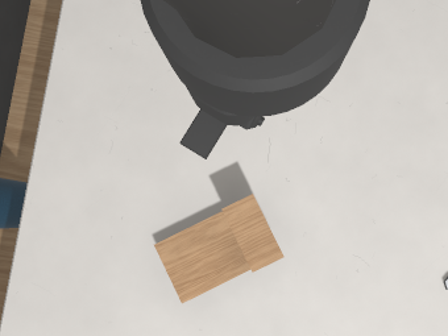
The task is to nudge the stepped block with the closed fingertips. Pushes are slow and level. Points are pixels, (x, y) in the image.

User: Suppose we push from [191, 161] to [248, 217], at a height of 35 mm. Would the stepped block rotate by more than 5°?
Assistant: Yes
